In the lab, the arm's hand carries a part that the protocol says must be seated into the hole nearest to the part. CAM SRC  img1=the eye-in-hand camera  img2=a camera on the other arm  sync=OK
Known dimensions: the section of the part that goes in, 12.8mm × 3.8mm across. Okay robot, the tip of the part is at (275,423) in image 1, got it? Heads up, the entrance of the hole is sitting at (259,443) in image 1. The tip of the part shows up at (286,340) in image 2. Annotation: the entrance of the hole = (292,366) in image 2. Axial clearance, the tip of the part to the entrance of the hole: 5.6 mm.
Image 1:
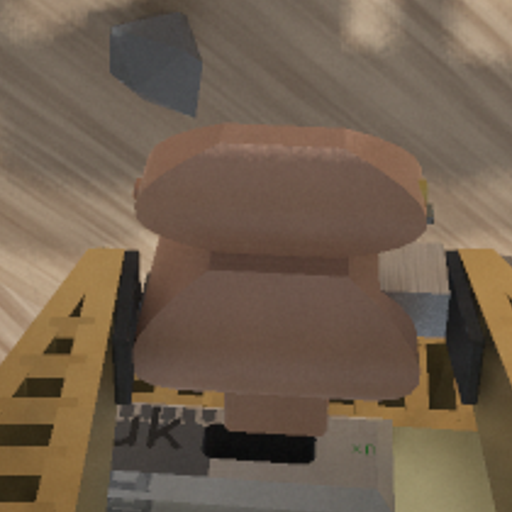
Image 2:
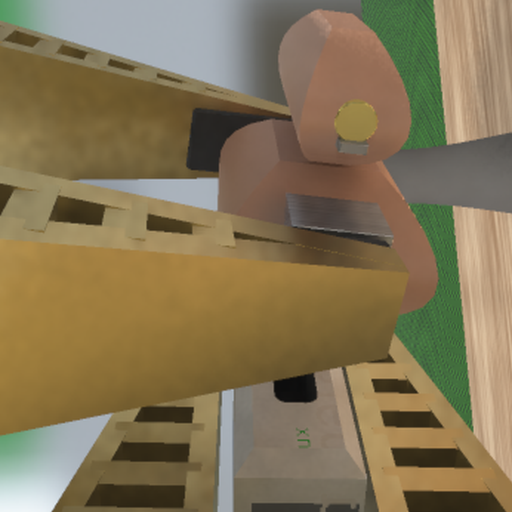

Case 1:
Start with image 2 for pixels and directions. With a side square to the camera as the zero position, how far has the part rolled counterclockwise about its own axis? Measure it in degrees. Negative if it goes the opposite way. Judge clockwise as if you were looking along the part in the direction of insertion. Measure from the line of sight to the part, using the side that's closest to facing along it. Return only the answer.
10
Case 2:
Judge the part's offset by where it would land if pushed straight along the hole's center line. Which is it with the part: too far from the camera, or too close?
Too close to the camera, 2 mm.
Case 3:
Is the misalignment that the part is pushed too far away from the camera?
No
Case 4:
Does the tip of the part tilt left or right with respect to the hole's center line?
left
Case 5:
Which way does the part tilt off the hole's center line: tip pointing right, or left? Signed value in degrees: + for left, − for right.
6
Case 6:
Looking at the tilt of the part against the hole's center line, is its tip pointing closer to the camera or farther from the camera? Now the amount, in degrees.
1 deg closer
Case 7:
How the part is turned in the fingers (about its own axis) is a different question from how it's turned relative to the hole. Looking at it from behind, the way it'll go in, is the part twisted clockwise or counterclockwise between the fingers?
clockwise
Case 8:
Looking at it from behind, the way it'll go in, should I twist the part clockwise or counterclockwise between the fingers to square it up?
counterclockwise
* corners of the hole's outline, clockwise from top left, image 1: (205,422), (316,430), (315,465), (200,457)
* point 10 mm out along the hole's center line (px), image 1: (260,391)
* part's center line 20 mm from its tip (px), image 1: (279,295)
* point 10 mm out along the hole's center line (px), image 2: (295,303)
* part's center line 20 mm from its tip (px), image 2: (311,201)
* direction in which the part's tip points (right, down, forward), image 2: [-0.12, 0.93, 0.35]
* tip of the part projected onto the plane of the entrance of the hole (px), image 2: (285,376)
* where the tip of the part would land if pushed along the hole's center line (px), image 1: (275,452)
